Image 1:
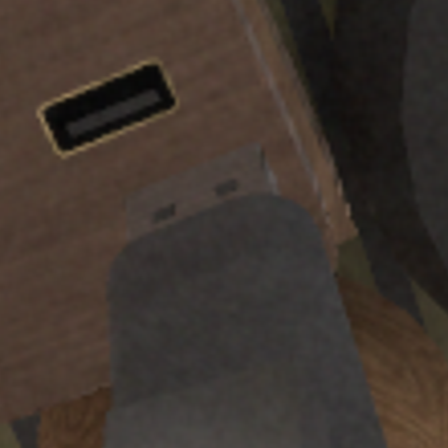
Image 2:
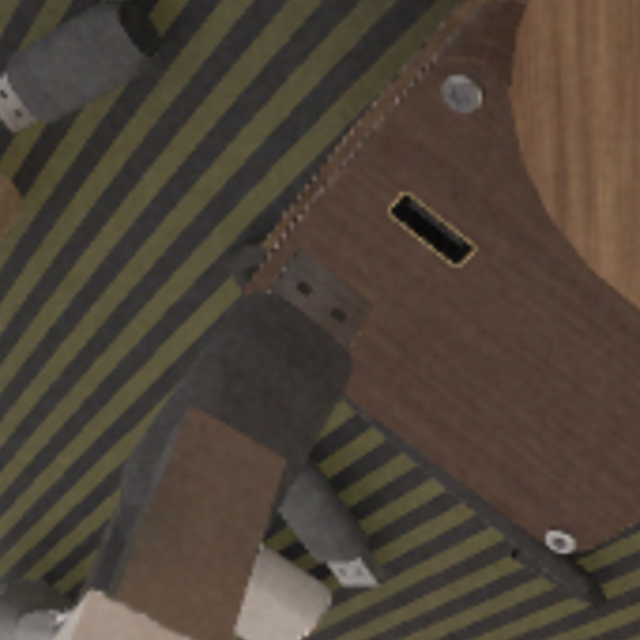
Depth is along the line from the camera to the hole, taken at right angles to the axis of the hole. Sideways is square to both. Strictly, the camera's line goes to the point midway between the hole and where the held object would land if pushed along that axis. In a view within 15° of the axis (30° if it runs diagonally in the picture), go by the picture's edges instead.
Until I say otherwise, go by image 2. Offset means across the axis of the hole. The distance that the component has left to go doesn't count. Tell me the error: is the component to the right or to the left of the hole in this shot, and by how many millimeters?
To the left, 7.4 millimeters
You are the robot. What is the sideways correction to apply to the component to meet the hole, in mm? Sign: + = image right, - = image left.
+7.4 mm
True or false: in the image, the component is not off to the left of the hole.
False
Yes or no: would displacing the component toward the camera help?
No
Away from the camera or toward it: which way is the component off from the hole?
toward
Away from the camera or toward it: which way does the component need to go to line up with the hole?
away
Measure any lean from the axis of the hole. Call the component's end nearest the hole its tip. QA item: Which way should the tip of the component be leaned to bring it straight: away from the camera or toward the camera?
The tip should be leaned 8° toward the camera.
